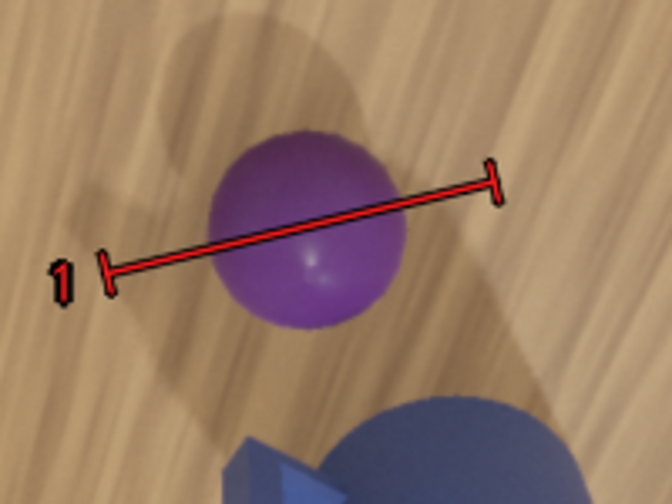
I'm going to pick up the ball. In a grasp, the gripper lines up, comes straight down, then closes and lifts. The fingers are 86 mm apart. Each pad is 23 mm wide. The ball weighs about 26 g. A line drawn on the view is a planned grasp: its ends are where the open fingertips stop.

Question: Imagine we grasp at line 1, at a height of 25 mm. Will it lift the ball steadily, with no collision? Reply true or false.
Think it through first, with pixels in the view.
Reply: Open fingertips: (106, 273) and (494, 182)
Way in: clear.
The fingers overlap it by 19 mm from their tips.
Width at the pads: 42 mm
Once gripped, the pads press on it about 10° from head-on.
Weight: about 26 g
Center of mass: (306, 230), 3 mm horizontally from the middle of where it's gripped
The pads can hold that.
Answer: true
